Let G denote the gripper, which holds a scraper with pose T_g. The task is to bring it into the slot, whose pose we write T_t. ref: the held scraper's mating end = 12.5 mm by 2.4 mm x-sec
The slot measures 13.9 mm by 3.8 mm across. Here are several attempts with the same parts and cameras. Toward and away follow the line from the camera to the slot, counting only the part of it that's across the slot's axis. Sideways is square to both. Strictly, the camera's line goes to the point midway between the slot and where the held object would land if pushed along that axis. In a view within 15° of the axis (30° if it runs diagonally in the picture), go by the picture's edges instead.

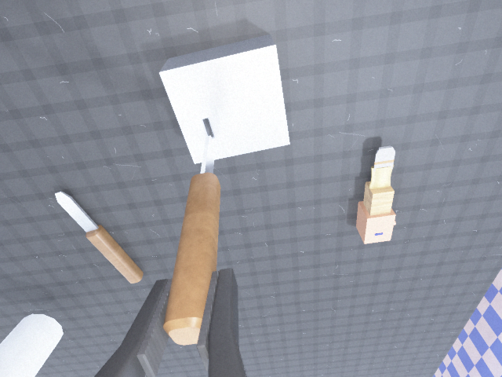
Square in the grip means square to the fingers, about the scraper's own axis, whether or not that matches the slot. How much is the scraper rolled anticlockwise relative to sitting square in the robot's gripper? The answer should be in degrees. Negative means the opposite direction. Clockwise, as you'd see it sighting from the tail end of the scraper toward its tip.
0
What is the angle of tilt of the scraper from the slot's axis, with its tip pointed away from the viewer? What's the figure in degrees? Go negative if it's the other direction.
-1
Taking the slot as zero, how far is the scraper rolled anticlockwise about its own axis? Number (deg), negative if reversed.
0
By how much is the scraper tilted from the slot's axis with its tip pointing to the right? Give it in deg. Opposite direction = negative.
0
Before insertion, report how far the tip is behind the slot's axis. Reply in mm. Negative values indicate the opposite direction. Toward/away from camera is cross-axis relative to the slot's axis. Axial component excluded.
+5.4
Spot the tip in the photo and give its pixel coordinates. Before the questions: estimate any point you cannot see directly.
(211, 139)
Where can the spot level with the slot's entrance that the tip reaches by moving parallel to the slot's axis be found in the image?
(211, 136)
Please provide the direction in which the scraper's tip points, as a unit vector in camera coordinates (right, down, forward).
[-0.05, -0.62, 0.79]

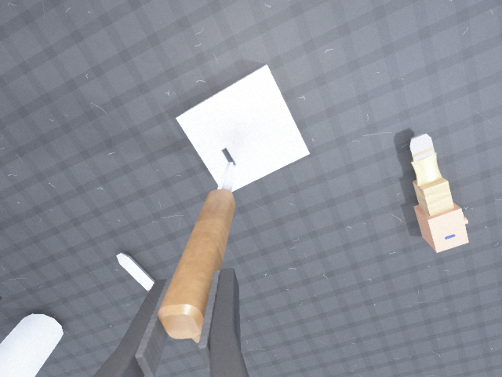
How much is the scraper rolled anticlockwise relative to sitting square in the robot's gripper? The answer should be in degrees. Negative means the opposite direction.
0
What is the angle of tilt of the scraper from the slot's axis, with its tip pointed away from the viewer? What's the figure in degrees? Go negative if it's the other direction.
-4
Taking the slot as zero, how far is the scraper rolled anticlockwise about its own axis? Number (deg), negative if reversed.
-17
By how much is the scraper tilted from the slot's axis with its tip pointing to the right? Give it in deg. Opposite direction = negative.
+1
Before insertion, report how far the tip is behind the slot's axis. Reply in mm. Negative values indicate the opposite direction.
+3.8
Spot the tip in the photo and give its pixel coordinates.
(232, 166)
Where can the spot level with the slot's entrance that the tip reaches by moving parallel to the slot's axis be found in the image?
(233, 164)
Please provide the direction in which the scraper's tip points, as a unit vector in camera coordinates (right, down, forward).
[0.07, -0.46, 0.89]

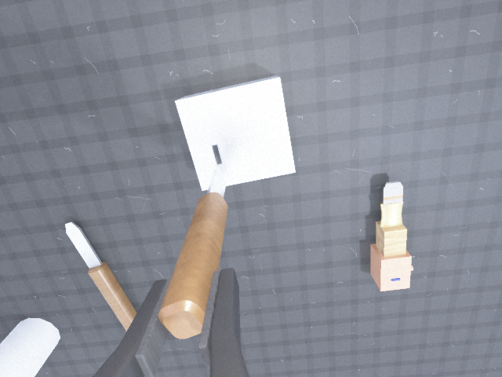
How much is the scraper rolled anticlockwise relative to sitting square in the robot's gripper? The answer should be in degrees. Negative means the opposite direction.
+16
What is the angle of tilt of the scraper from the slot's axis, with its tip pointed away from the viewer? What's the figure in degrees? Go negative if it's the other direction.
-1
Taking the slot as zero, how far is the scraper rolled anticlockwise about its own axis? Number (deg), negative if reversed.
+16
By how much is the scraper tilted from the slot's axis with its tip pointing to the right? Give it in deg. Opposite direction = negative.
-1
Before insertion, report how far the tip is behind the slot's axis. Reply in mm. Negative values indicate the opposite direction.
+11.0
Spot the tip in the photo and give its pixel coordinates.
(221, 172)
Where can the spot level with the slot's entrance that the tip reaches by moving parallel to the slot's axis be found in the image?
(221, 172)
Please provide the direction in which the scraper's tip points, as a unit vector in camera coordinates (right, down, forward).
[0.00, -0.42, 0.91]

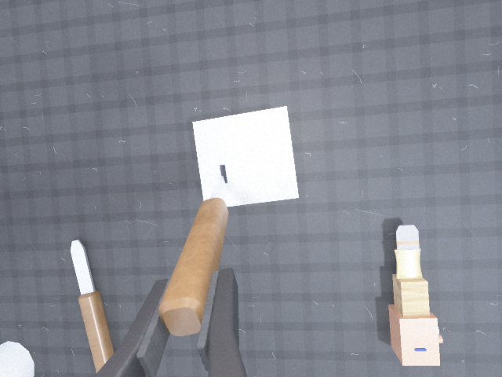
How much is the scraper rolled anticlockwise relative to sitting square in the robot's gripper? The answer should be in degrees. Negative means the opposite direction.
+2
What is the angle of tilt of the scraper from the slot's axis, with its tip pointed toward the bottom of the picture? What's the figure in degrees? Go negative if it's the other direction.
-19
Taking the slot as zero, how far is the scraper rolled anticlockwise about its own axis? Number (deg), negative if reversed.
+5
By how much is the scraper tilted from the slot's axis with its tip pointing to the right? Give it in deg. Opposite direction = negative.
-6
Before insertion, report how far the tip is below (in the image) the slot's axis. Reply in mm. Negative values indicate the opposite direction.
+4.4
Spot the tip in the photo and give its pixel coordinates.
(223, 180)
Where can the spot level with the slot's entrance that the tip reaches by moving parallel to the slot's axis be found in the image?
(224, 180)
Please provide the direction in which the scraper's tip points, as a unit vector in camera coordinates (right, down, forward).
[0.01, -0.37, 0.93]

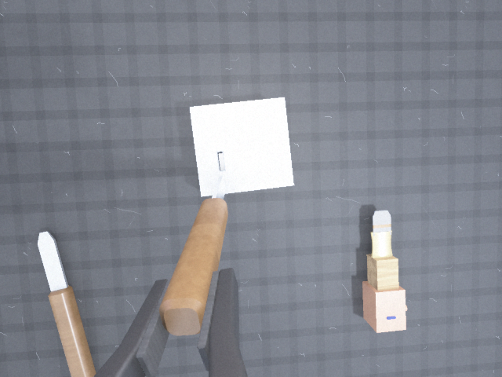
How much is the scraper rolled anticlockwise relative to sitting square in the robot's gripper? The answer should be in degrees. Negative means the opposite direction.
-7
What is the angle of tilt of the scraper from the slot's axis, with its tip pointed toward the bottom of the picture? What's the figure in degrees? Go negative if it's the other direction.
-17
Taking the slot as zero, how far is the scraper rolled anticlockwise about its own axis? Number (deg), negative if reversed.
-1
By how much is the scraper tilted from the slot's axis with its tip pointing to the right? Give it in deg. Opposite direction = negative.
+5
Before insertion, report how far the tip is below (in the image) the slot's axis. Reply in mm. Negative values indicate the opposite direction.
+13.7
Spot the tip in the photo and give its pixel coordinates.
(223, 180)
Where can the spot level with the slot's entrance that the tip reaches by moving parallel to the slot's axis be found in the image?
(223, 180)
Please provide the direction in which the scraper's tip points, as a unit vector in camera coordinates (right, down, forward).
[0.01, -0.37, 0.93]

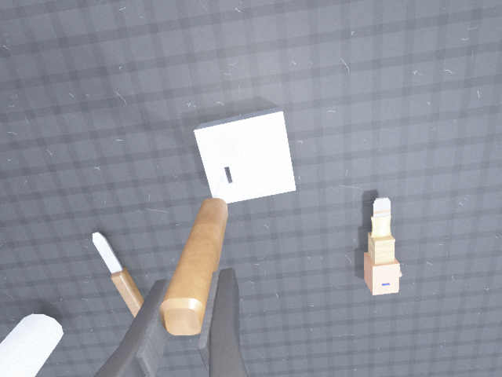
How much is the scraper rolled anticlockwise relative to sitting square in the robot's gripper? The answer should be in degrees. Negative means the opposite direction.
-10
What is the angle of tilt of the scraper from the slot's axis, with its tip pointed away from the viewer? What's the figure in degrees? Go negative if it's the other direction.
0
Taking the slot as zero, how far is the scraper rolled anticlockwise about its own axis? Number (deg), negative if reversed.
-10
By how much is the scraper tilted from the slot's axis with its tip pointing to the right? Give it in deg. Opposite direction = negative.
0
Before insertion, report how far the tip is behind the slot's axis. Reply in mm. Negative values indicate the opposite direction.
-4.8
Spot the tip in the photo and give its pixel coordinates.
(223, 180)
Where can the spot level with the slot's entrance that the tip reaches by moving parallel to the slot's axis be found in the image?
(226, 169)
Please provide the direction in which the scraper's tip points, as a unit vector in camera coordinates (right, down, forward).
[0.01, -0.37, 0.93]

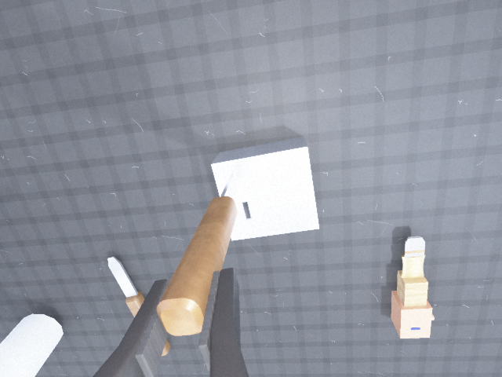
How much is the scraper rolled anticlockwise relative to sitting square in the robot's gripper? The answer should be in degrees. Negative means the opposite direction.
0
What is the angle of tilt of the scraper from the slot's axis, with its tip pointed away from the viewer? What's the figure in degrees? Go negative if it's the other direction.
0
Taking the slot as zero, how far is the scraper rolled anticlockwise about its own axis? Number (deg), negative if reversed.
0
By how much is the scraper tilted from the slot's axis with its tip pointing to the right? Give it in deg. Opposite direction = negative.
0
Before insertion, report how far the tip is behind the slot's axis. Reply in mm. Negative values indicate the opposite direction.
-24.1
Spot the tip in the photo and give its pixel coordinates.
(235, 178)
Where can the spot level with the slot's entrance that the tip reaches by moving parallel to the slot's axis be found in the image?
(236, 176)
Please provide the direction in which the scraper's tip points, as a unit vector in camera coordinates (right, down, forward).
[0.09, -0.38, 0.92]

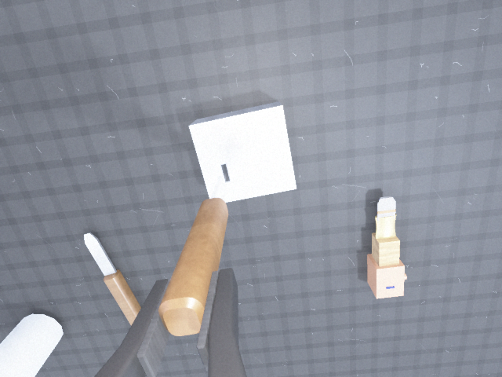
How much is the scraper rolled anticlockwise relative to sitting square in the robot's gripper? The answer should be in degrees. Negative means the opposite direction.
0
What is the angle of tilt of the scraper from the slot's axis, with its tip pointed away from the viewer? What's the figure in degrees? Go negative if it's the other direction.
0
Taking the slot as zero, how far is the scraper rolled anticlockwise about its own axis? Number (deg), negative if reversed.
0
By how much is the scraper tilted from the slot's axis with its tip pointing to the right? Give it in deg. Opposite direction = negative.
0
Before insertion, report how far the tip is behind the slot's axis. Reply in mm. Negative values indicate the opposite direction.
0.0
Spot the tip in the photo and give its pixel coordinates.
(223, 180)
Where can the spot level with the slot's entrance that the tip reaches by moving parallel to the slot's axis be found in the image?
(225, 173)
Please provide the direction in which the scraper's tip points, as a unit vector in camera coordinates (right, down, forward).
[0.01, -0.37, 0.93]
